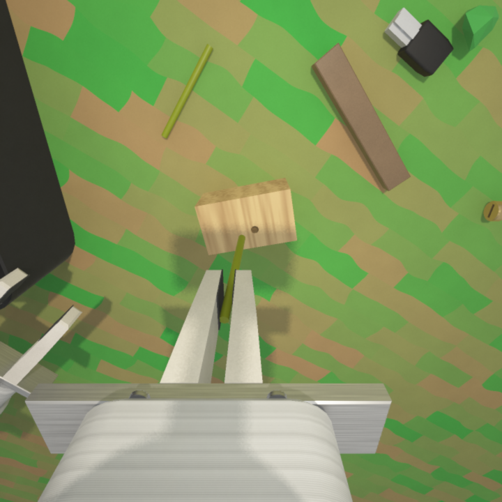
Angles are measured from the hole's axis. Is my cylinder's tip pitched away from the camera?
No.
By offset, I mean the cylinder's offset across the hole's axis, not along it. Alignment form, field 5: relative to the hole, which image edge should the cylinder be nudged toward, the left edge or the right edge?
Right edge
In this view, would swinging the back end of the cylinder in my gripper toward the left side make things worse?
Yes
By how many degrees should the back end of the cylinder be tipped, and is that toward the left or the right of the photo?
4°, toward the right.
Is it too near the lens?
Yes
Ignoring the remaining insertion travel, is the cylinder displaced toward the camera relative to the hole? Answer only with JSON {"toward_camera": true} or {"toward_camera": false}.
{"toward_camera": true}
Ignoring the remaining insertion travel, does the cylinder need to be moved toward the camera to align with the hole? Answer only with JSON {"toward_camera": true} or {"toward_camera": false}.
{"toward_camera": false}
